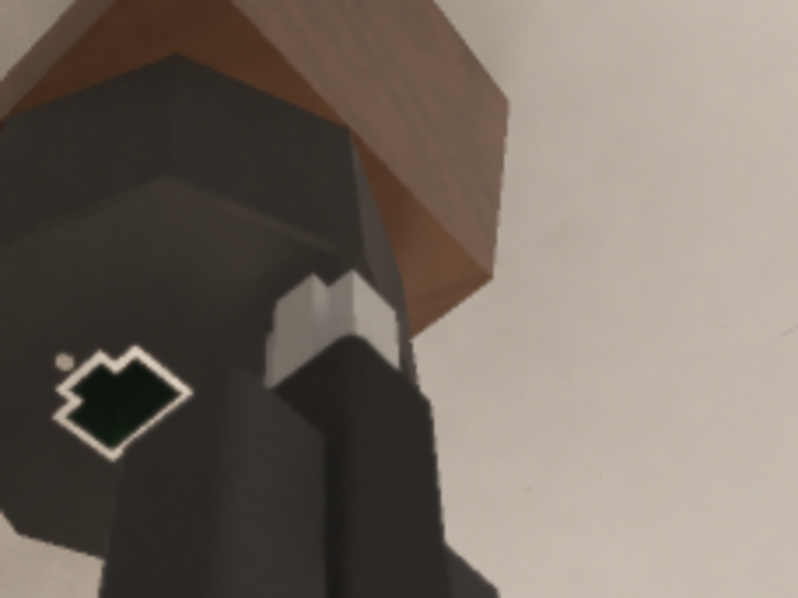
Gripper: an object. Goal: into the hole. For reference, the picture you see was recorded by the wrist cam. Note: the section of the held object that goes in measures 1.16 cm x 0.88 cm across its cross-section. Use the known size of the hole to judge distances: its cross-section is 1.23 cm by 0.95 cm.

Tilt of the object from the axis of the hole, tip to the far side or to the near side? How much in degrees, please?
0°
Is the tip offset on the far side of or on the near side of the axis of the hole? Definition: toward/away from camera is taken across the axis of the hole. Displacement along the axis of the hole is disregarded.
near side
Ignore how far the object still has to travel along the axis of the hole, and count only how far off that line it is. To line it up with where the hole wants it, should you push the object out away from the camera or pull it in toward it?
Push out
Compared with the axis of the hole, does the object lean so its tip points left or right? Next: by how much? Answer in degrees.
right, 3°
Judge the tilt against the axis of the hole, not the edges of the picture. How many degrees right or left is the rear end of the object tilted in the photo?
3° left.
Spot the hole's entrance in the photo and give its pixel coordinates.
(123, 405)
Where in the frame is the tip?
(330, 322)
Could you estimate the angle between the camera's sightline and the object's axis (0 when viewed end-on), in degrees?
34°
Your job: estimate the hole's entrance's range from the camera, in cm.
15.0 cm
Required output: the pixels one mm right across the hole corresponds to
8.8
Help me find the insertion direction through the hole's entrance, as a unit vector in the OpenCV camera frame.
[-0.05, -0.72, 0.69]
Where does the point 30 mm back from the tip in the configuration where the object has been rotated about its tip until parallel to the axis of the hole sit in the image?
(349, 523)
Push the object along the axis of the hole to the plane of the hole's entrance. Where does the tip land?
(326, 277)
